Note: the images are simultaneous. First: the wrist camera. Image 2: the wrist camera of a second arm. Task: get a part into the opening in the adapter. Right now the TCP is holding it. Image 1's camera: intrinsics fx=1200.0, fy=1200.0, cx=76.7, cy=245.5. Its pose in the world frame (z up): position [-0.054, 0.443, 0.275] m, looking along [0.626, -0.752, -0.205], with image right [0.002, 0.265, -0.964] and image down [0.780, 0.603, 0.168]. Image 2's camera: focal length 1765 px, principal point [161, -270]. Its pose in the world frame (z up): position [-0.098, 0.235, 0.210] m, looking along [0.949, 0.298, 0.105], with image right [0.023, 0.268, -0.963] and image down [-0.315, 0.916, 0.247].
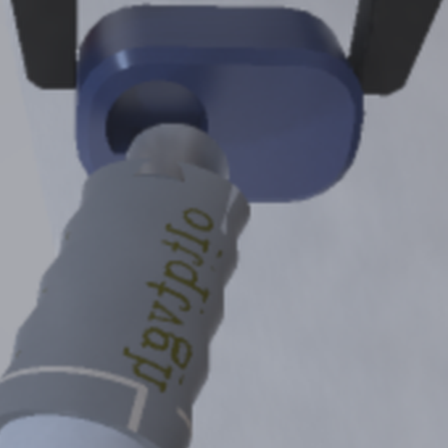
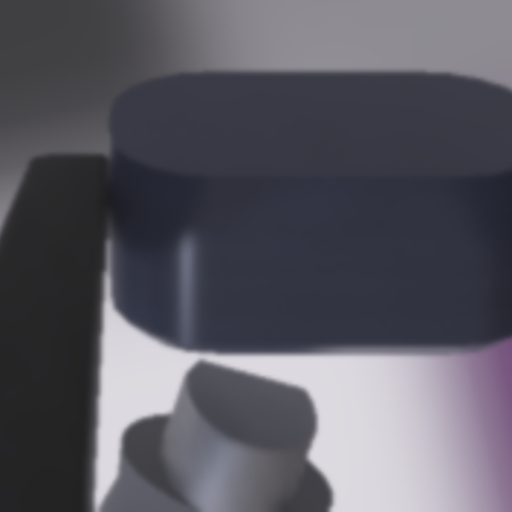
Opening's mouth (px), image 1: [156, 128]
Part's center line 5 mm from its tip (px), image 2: [235, 444]
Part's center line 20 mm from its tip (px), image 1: [140, 271]

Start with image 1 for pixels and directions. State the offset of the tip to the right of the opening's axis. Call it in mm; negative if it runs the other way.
2

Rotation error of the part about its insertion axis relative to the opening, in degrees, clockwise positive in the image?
-3

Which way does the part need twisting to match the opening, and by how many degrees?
Clockwise, 3°

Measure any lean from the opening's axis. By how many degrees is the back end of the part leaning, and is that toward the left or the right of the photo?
16°, toward the left.
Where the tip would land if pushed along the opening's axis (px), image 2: [252, 298]
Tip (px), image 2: [251, 398]

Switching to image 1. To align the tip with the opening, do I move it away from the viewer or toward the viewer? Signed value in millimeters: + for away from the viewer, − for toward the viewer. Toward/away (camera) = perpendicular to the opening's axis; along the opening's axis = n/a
-1

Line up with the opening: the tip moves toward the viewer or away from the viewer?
Toward
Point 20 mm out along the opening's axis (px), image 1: [166, 207]
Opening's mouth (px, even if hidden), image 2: [228, 300]
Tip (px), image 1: [178, 165]

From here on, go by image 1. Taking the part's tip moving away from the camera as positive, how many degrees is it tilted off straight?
-5°

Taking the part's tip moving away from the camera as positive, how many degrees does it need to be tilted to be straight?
5°
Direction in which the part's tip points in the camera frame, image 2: [0.26, -0.91, -0.32]
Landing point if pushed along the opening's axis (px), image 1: [173, 130]
